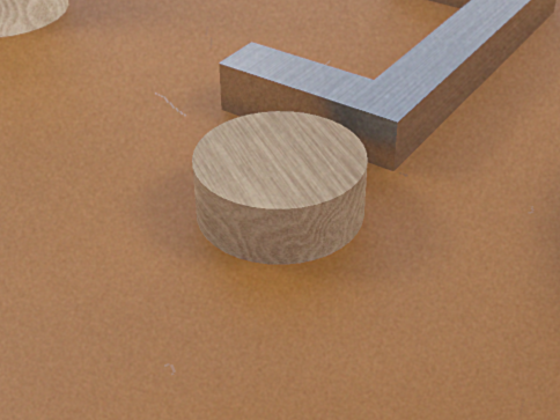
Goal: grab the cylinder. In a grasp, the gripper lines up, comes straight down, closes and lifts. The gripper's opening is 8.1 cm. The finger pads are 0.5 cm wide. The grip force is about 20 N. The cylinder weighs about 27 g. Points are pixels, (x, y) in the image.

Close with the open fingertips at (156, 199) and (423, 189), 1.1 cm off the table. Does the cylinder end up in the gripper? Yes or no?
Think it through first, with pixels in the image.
Way in: clear.
The fingers overlap it by 1.0 cm from their tips.
Width at the pads: 5.1 cm
Once gripped, the pads press on it about 5° from head-on.
Weight: about 27 g
Center of mass: (280, 183), 0.7 cm horizontally from the middle of where it's gripped
The pads can hold that.
Answer: Yes
